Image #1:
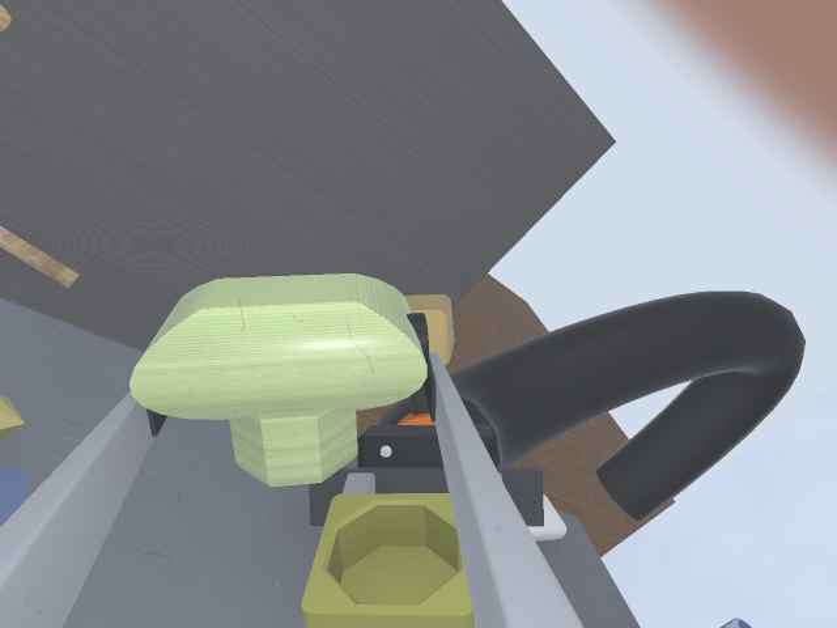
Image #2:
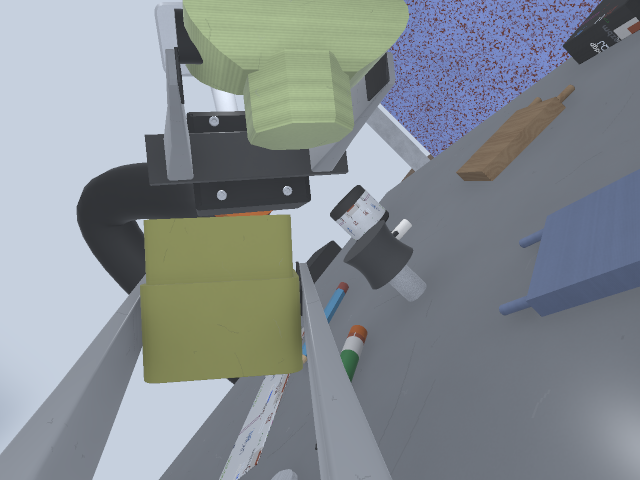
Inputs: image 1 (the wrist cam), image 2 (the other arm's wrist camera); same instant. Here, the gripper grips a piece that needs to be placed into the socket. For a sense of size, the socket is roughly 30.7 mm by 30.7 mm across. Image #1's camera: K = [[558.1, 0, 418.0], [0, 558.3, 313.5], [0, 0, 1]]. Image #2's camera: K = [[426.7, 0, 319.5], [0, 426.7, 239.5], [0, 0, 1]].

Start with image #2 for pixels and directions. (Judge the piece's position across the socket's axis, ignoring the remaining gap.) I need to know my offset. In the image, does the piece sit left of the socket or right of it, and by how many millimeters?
Right of it, 23 mm
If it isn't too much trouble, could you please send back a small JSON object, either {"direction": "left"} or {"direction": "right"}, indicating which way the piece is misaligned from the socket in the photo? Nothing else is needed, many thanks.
{"direction": "right"}
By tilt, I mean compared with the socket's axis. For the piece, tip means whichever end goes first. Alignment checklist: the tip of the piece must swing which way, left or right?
left
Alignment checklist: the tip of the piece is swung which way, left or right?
right
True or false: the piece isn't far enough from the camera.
True
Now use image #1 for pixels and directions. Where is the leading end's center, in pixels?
(299, 447)
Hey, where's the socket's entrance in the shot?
(394, 546)
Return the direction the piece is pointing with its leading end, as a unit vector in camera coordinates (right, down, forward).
[-0.01, 0.91, 0.41]
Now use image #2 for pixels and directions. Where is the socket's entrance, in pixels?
(226, 220)
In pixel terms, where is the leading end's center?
(301, 137)
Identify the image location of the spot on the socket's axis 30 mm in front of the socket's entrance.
(221, 120)
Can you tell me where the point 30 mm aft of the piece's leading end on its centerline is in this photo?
(289, 32)
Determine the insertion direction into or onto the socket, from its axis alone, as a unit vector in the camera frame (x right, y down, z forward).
[0.04, 1.00, 0.00]
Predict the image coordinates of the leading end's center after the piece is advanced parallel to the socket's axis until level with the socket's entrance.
(304, 215)
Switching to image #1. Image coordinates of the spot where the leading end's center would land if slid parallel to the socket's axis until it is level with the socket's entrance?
(310, 518)
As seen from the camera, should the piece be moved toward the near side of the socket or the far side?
near
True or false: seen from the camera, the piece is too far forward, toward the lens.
False
